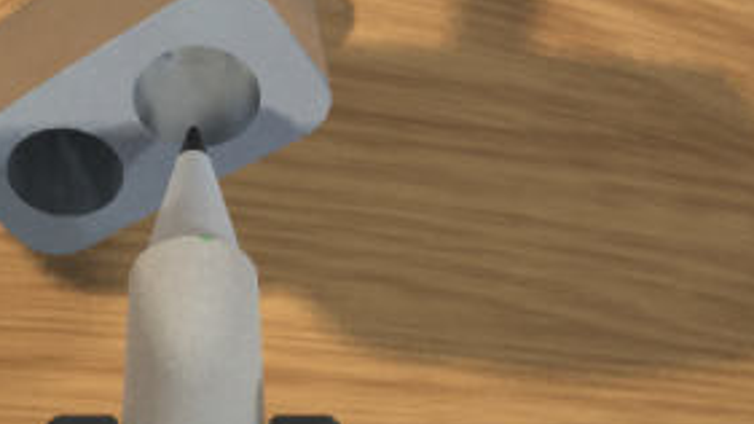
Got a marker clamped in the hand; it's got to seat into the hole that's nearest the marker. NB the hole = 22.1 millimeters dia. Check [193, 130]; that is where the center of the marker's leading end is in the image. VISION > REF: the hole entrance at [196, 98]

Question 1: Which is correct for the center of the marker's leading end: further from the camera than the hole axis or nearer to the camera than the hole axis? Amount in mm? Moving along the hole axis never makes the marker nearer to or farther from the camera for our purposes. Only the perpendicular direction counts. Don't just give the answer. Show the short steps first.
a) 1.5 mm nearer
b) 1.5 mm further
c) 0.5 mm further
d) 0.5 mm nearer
Leading end at [193, 130], hole at [196, 98]
Gap along the axis ≈ 7.0 mm
Pushed straight in, it lands at [193, 105]
Its miss has a component of 6.8 px further from the camera
Scale that way ≈ 4.59 px/mm
Offset = 6.8 / 4.59 = 1.5 mm
=> b

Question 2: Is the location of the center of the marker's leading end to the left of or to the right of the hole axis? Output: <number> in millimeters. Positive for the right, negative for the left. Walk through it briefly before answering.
Leading end at [193, 130], hole at [196, 98]
Gap along the axis ≈ 7.0 mm
Pushed straight in, it lands at [193, 105]
Its miss has a component of 3.4 px to the left
Scale that way ≈ 5.79 px/mm
Offset = 3.4 / 5.79 = 0.6 mm
=> -0.6
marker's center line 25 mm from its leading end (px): [193, 233]
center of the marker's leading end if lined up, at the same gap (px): [196, 123]
